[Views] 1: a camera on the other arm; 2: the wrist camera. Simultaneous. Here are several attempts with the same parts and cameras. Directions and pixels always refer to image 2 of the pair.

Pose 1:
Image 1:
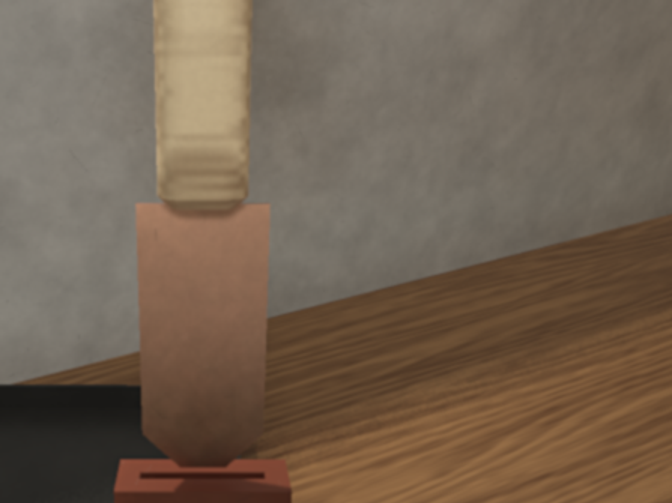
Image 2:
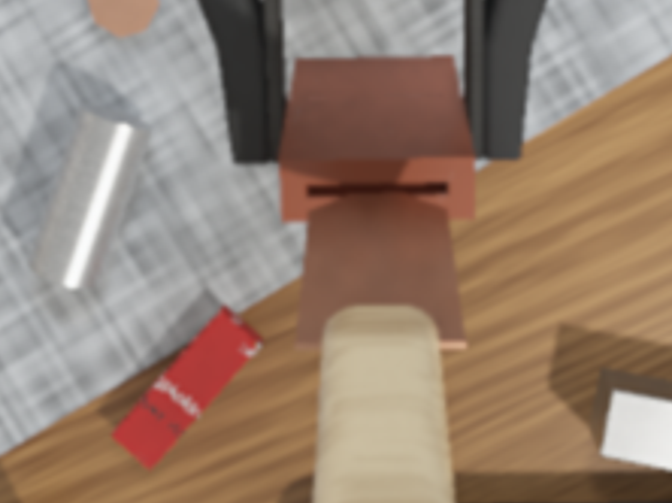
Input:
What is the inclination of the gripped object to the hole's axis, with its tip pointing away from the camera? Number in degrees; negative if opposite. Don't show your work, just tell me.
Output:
0

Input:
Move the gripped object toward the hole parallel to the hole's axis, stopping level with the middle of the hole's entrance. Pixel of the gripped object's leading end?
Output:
(377,190)

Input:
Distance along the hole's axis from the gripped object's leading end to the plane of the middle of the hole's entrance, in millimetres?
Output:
2.1 mm

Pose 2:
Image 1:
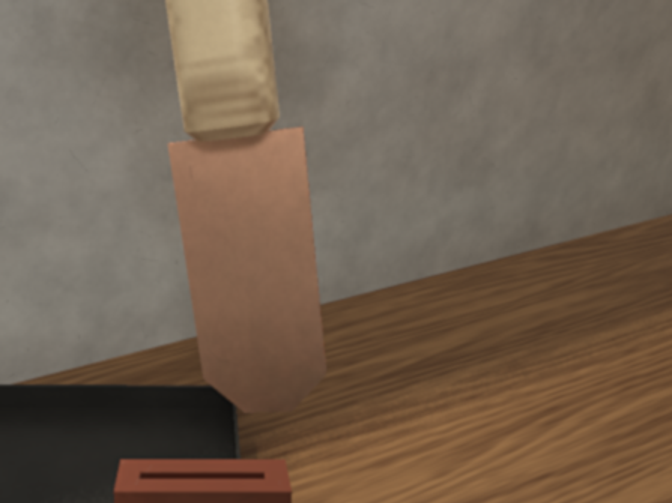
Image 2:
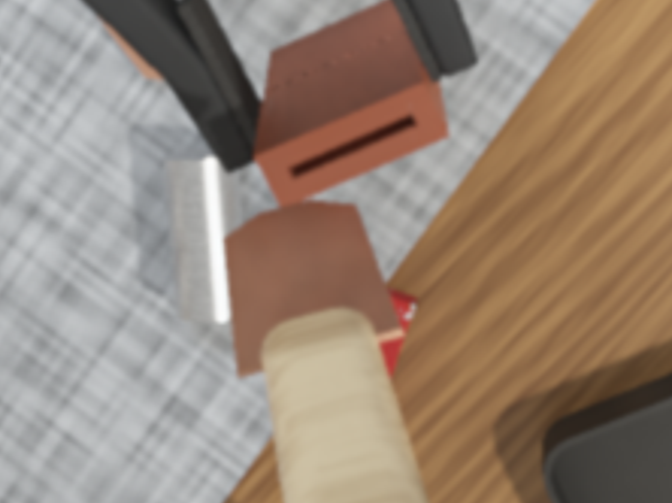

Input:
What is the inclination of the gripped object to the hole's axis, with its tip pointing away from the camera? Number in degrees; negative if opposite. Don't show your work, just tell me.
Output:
3

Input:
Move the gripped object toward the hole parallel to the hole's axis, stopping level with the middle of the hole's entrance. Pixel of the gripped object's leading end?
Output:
(288,173)

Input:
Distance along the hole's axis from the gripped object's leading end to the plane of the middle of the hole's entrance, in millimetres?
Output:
15.0 mm

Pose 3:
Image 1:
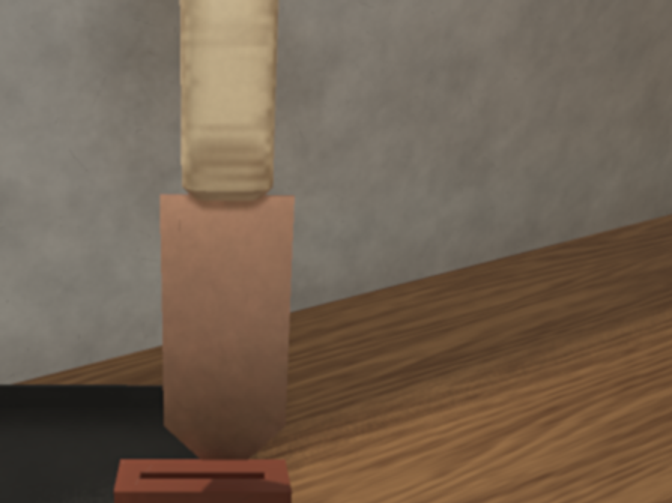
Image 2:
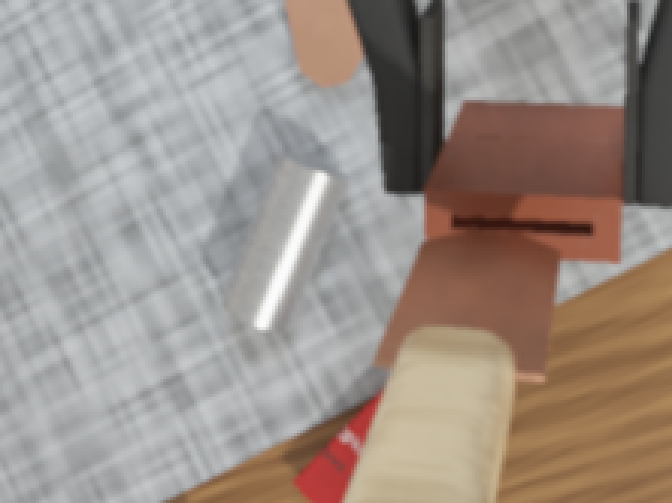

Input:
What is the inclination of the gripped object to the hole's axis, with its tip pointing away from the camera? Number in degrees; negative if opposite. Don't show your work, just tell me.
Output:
0

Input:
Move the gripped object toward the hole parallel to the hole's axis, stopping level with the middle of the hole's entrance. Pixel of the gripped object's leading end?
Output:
(497,226)

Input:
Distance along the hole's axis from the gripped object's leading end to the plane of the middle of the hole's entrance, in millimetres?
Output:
3.6 mm

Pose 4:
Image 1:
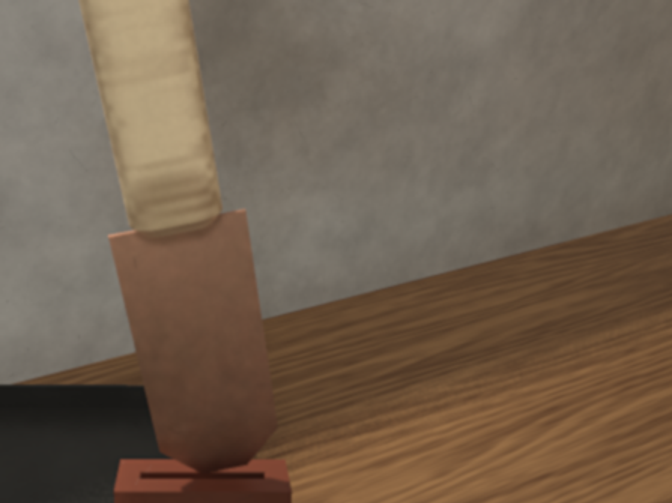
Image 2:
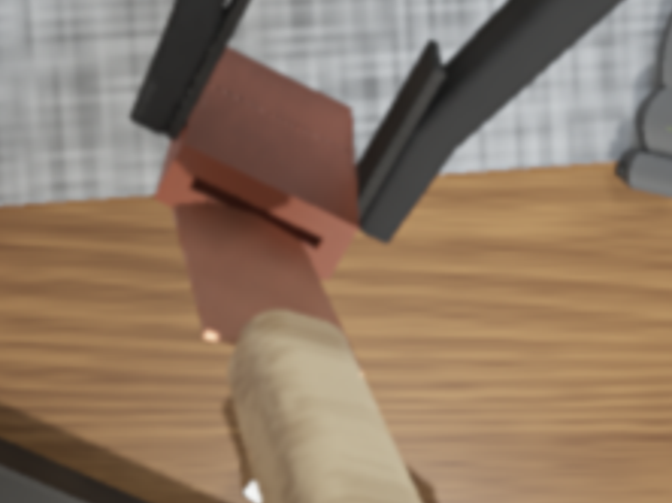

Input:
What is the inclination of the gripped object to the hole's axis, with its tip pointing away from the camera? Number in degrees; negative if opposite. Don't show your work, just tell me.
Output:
4

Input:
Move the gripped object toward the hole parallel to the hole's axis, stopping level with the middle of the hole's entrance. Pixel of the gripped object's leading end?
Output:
(231,206)

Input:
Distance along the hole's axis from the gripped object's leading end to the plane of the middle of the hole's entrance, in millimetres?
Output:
1.0 mm

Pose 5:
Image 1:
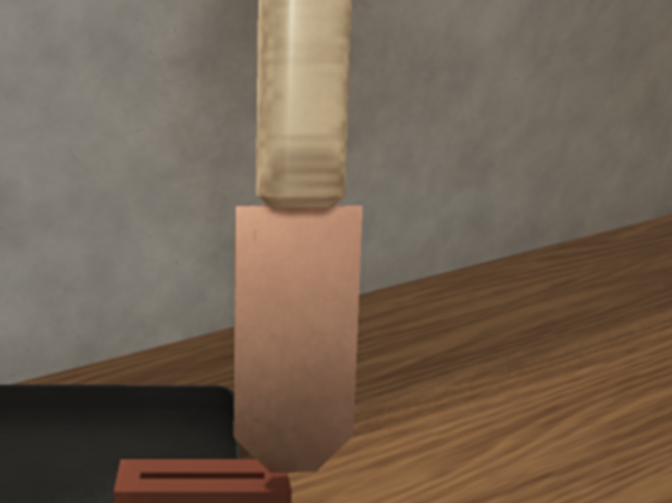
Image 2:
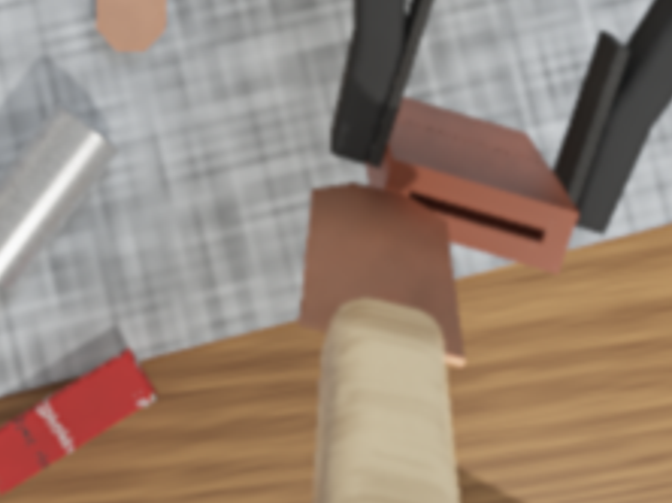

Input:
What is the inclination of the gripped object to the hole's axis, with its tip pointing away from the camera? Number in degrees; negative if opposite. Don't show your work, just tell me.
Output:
-7

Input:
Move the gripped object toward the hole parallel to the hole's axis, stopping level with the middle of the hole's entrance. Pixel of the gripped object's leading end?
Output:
(378,188)

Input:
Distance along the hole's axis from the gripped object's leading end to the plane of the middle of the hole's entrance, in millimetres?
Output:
0.8 mm
